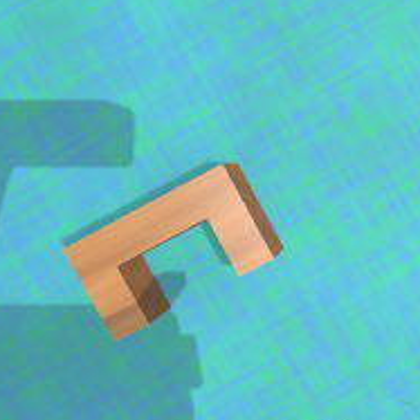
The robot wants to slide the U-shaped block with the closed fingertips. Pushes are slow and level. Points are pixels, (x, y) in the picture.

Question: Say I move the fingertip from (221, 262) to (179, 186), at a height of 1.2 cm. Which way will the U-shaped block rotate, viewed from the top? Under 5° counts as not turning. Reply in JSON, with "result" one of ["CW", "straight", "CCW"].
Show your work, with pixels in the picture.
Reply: In the picture, it goes mostly up.
The center of mass is at (173, 239).
The push's line passes right of the center of mass.
Pushing up, right of the center of mass, turns it counterclockwise.
Answer: {"result": "CCW"}
